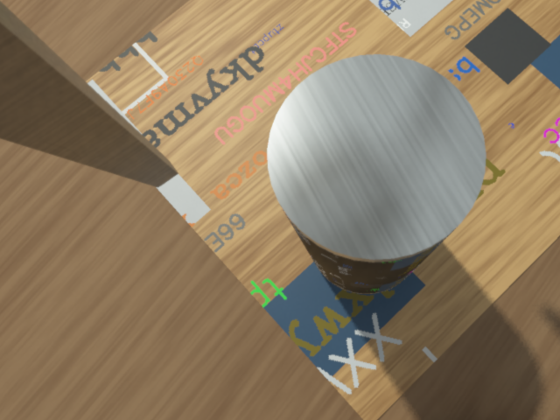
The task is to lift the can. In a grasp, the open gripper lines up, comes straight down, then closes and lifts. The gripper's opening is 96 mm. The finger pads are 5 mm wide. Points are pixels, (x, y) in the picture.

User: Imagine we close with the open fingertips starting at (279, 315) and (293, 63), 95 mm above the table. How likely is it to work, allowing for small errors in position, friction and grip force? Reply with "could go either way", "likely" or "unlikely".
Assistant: unlikely
